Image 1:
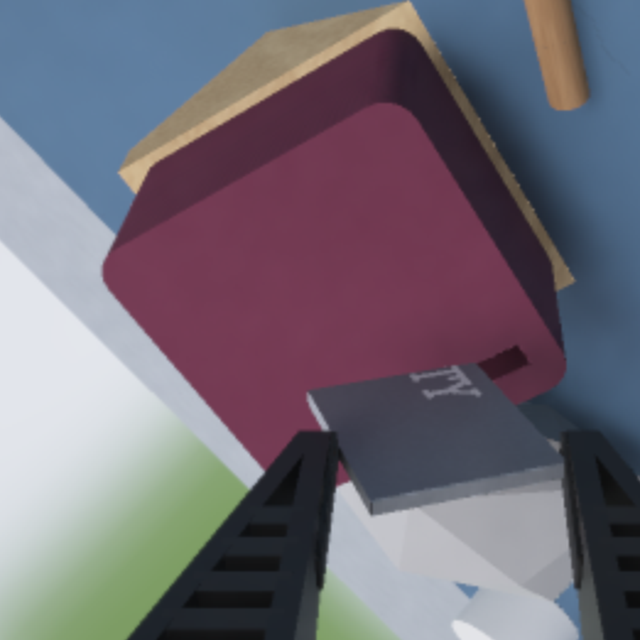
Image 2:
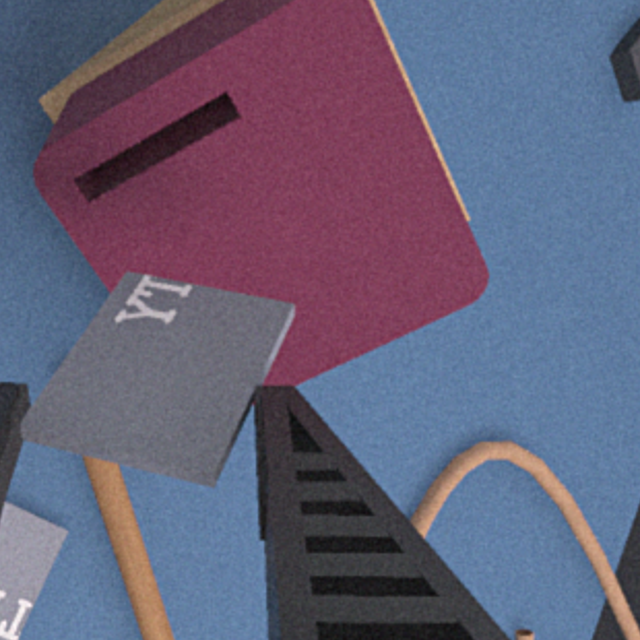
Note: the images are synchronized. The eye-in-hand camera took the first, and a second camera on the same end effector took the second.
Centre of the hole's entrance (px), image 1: (451, 389)
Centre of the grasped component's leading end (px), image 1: (392, 382)
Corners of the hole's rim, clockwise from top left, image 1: (374, 413), (518, 345), (530, 364), (387, 430)
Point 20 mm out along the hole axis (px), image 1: (451, 469)
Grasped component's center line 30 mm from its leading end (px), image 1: (465, 481)
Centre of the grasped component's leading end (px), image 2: (209, 292)
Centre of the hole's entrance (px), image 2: (154, 149)
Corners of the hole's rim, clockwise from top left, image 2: (72, 180), (226, 91), (240, 116), (87, 203)
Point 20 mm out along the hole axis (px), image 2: (144, 201)
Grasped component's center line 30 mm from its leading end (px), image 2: (120, 445)
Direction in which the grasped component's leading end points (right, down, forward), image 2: [0.33, -0.67, 0.67]
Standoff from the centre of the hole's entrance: 18 mm
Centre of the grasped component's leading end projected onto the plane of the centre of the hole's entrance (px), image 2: (211, 239)
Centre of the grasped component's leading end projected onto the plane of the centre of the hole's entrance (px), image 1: (397, 314)
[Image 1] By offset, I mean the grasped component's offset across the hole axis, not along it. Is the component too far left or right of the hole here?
left
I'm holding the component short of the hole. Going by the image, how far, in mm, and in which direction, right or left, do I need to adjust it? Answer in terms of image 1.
9 mm, right
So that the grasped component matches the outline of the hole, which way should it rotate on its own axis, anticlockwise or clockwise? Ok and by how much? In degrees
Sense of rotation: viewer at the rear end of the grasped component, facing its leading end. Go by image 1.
Anticlockwise, 30°
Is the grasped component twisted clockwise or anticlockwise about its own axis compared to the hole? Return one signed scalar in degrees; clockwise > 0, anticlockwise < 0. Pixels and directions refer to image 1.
30
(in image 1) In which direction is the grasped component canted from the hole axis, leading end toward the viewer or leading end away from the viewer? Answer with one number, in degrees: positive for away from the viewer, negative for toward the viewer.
12
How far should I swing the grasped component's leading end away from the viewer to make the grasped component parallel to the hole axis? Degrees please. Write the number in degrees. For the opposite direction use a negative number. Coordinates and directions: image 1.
-12
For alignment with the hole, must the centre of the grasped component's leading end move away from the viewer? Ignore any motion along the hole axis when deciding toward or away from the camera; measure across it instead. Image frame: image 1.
Yes
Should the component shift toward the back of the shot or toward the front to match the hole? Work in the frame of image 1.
Toward the back
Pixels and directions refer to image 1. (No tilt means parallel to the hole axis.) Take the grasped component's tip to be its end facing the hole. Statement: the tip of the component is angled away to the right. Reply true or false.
false
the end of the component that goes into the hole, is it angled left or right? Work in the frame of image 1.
left
